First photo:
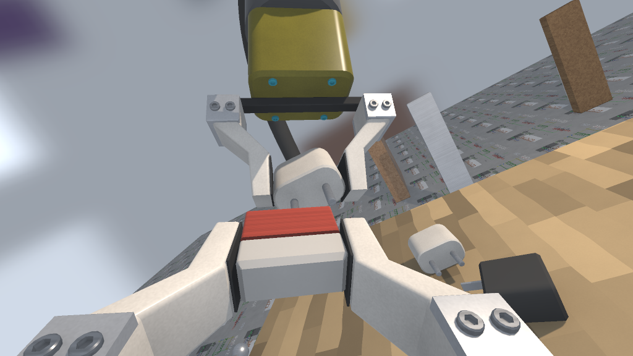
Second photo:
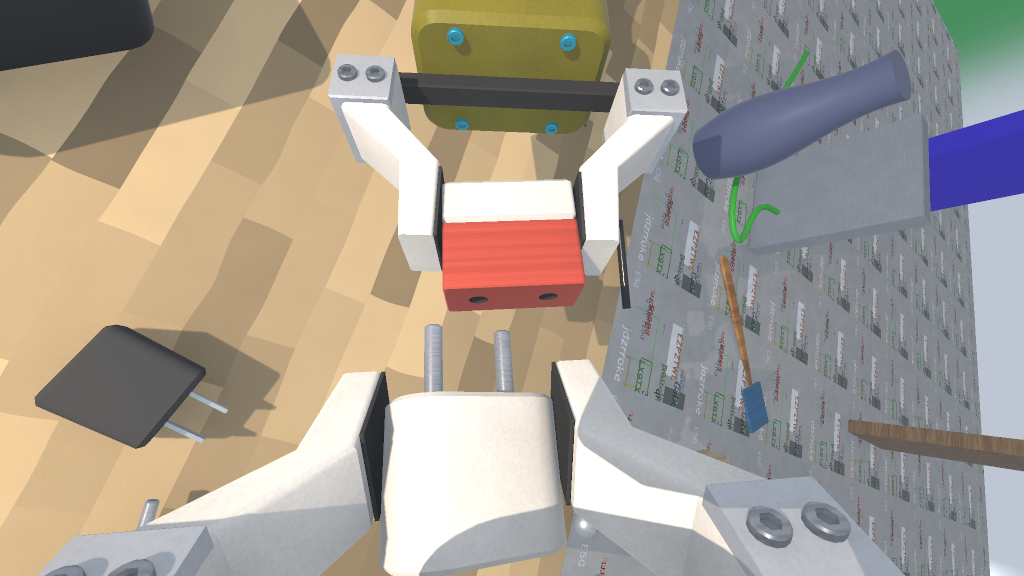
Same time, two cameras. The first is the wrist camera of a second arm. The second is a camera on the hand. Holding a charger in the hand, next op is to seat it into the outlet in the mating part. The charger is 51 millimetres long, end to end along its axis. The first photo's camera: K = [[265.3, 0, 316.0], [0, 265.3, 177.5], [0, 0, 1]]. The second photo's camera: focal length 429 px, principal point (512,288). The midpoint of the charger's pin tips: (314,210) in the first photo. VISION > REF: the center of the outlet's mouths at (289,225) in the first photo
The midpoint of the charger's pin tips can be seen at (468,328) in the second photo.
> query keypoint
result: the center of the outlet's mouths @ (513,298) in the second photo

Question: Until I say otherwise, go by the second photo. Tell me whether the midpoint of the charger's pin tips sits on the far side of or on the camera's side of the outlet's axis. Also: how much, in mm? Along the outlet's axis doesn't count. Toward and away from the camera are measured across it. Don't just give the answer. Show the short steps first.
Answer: The second photo: tip at (468,328), outlet at (513,298)
The first photo: tip at (314,210), outlet at (289,225)
Let g be the gap along the axis, d the offset away from the second photo's camera, and s the offset to the right in the second photo
s ≈ -12.2 mm
In the second photo it looks 7.0 mm out along the axis: 0.93 g + 0.35 d + 0.02 s = 7.0
In the first photo it looks 5.6 mm out along the axis: 0.55 g - 0.83 d + 0.06 s = 5.6
Solving: g = 8.5 mm, d = -2.0 mm
Answer: 2.0 mm to the camera's side
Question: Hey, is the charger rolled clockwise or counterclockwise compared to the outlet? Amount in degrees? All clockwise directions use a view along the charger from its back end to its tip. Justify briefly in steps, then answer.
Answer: Across its tip, its midline runs from (425,325) to (508,332)
Matched to the outlet, that would run from (423,331) to (513,326)
So it's rolled about 25° clockwise
Answer: 25° clockwise
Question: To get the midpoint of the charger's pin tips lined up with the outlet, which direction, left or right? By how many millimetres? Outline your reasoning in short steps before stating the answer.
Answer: Tip at (468,328), outlet at (513,298)
Gap along the axis ≈ 8.5 mm
Pushed straight in, it lands at (467,298)
Its miss has a component of 45.6 px left
Scale that way ≈ 3.73 px/mm
Offset = 45.6 / 3.73 = 12.2 mm
Answer: 12.2 mm right
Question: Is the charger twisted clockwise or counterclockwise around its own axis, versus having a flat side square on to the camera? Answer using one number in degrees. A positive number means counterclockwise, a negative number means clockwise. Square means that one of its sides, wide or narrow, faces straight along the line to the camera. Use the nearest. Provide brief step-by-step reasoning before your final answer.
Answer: Across its tip, its midline runs from (425,325) to (508,332)
Square to the camera, that would run from (423,330) to (513,327)
So it's rolled about 23° clockwise
Answer: -23
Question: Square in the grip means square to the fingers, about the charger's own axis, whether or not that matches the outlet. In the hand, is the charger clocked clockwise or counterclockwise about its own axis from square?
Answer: Clockwise
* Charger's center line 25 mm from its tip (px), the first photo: (308,188)
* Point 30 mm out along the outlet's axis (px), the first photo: (287,195)
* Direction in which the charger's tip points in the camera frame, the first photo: [0.14, 0.39, -0.91]
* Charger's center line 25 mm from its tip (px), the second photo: (472,430)
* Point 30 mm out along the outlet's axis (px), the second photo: (522,412)
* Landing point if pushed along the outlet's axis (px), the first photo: (316,220)
